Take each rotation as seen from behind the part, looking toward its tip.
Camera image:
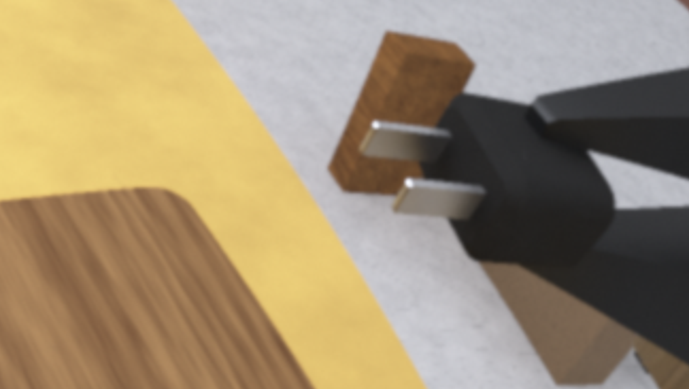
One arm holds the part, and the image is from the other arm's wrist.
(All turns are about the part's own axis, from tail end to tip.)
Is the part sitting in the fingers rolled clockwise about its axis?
no
